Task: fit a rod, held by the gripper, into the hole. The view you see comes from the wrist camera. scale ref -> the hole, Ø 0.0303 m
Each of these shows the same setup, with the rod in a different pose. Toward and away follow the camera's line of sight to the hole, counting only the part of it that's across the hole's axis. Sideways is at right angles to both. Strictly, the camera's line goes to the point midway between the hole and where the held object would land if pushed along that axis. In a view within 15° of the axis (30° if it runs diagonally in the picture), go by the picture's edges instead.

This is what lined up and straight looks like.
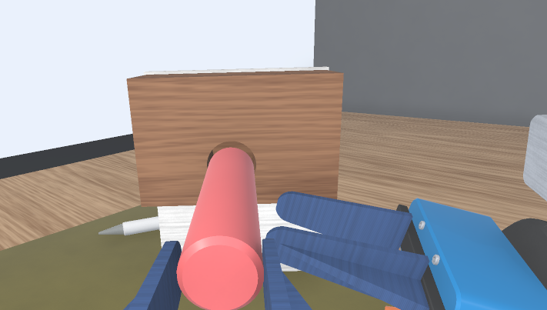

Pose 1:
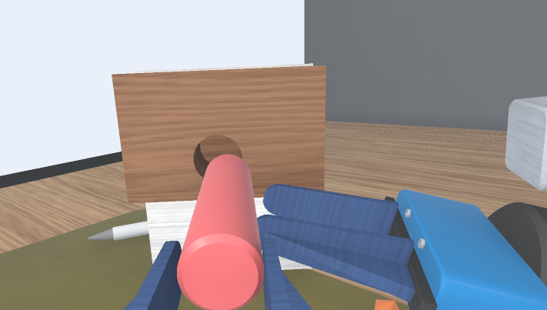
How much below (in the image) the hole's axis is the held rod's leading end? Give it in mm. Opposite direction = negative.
7.9
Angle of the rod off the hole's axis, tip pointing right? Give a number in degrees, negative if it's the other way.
0
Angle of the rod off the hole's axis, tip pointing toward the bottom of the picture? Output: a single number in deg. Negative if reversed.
0

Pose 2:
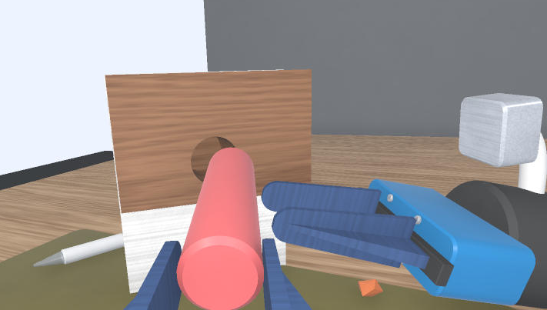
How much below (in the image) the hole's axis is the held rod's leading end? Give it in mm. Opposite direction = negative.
2.9
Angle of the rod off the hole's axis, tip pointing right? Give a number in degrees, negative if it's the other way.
18
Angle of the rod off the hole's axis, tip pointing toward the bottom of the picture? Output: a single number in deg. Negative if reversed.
-5

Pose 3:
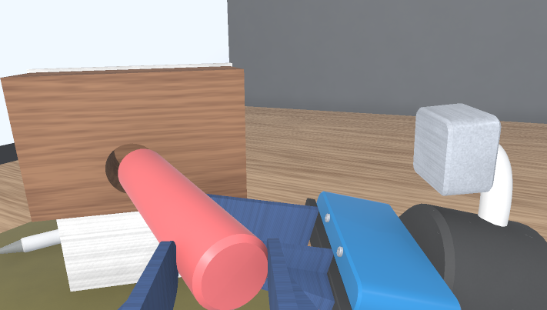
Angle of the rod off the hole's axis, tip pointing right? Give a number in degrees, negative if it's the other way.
-16

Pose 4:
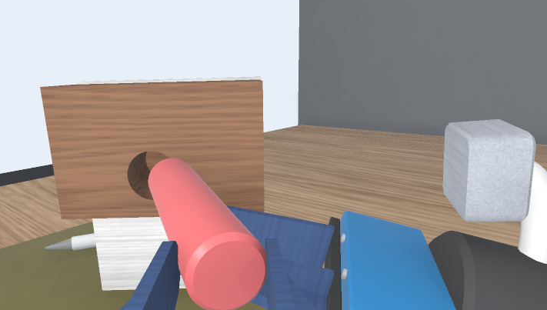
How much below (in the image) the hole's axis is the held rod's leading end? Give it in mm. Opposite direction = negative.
1.4
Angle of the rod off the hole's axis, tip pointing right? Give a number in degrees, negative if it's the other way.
-19
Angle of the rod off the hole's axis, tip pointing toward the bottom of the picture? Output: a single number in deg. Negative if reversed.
0

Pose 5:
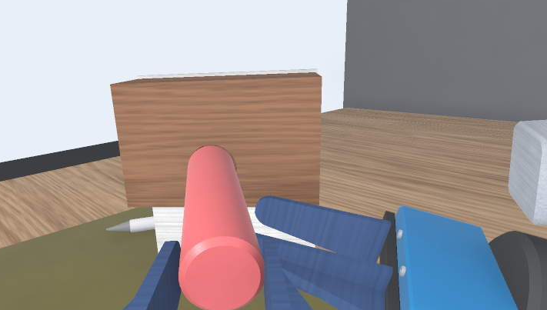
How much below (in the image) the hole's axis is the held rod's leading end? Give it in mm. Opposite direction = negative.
-4.1
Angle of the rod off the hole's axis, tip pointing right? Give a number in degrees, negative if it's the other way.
-12
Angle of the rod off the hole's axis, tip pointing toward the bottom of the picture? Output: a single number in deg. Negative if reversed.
0

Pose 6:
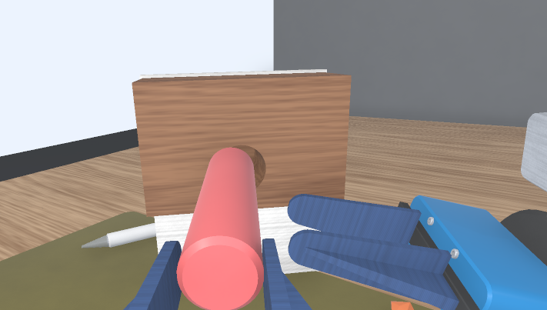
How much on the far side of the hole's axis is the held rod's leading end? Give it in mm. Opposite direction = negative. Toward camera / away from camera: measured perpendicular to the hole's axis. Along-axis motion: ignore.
-3.4
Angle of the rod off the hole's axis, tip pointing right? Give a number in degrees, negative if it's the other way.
7

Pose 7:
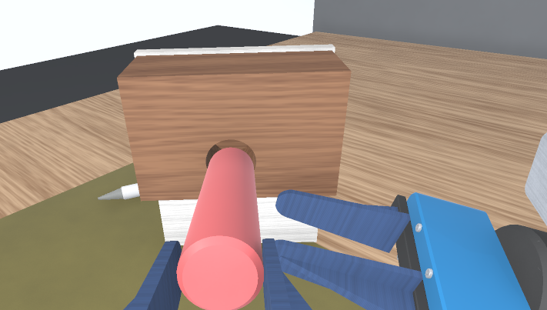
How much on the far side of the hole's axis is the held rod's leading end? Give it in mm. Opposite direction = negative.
2.2
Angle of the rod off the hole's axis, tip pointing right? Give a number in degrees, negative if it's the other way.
1
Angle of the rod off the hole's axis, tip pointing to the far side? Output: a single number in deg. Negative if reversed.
13
